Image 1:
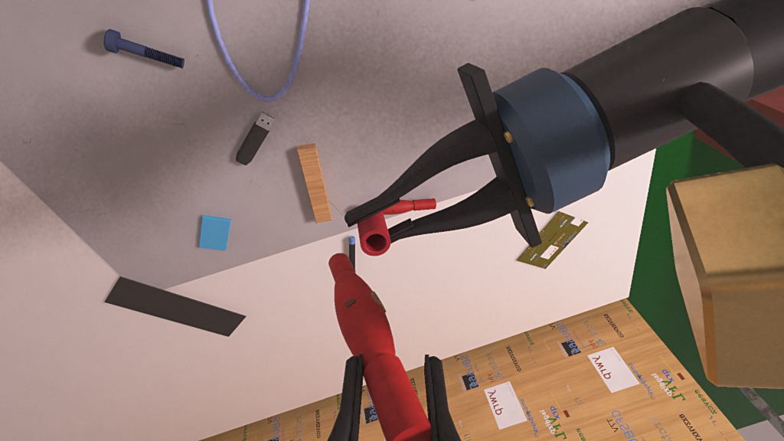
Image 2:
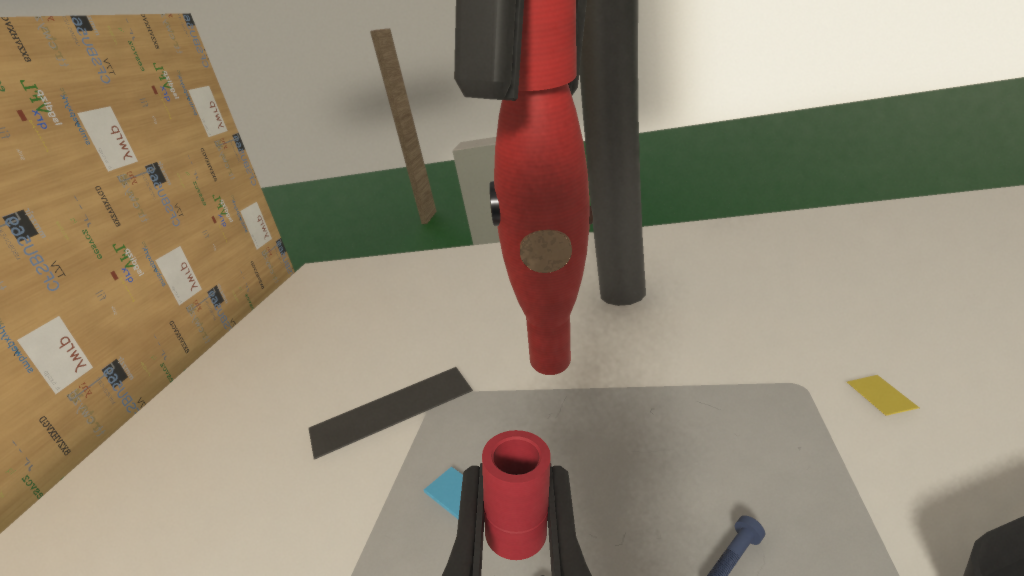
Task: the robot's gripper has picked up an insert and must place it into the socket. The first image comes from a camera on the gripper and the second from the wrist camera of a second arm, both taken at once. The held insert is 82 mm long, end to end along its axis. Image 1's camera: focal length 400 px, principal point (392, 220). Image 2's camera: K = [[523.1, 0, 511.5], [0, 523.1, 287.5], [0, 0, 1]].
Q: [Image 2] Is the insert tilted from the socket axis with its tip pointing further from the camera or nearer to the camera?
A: Further
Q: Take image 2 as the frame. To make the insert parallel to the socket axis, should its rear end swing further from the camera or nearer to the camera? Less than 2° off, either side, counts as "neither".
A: Further
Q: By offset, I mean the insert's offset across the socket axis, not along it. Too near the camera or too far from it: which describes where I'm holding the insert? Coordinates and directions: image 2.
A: Too far from it.
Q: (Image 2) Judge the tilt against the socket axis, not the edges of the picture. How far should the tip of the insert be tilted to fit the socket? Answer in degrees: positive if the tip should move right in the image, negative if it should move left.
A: -4.2°
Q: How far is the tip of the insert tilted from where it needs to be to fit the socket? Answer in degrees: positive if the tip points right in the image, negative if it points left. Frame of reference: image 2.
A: +4.2°
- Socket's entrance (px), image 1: (375, 243)
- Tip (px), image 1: (338, 261)
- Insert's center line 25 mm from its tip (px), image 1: (353, 298)
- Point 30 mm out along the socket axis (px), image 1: (384, 284)
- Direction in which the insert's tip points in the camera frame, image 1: [-0.33, -0.45, 0.83]
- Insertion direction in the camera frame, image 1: [-0.15, -0.47, 0.87]
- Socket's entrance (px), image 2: (516, 454)
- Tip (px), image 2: (550, 360)
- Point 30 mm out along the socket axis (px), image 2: (517, 329)
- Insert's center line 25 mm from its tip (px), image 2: (545, 266)
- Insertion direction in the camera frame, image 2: [0.00, 0.88, 0.48]
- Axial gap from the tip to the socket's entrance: 12.1 mm
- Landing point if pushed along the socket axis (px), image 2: (548, 404)
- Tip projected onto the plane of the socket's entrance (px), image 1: (337, 246)
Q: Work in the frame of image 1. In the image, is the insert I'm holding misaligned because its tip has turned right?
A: No
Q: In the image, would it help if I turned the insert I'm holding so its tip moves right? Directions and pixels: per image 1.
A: Yes
